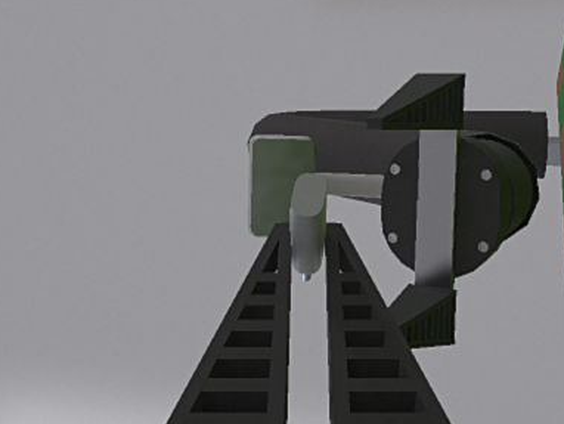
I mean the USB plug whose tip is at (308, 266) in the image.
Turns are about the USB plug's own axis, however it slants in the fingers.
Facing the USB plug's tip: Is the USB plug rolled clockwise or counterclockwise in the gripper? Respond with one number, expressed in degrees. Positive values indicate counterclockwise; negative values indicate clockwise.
+11
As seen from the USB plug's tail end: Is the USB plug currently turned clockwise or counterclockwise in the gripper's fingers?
clockwise
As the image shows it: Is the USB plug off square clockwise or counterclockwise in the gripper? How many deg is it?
clockwise, 11 degrees
